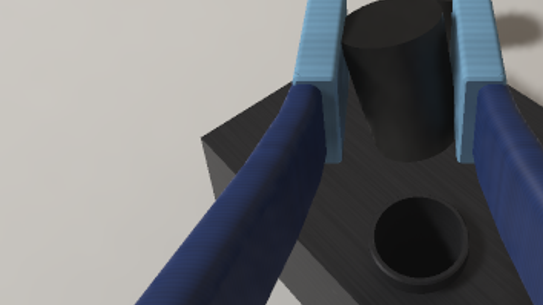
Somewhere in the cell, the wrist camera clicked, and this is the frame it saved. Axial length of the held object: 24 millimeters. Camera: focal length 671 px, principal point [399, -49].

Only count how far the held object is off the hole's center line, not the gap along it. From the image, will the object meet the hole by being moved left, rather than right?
No
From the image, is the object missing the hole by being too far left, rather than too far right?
Yes
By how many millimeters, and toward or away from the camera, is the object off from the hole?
1.5 mm away from the camera.
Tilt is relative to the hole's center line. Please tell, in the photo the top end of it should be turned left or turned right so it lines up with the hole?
right
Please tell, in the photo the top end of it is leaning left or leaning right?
left
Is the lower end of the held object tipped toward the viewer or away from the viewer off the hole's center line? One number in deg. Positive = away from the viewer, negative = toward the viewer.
-12
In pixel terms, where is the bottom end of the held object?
[416, 133]
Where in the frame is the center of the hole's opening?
[418, 235]
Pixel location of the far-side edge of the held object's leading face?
[419, 109]
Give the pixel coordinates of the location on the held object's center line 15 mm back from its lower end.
[400, 65]
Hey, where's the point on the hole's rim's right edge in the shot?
[463, 237]
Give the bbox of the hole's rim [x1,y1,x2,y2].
[374, 197, 463, 277]
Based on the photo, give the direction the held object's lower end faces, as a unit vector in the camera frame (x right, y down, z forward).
[0.21, 0.91, 0.35]
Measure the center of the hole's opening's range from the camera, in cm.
15.2 cm
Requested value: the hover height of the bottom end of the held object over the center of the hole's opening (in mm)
29.0 mm
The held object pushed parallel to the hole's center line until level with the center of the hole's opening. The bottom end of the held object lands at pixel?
[414, 228]
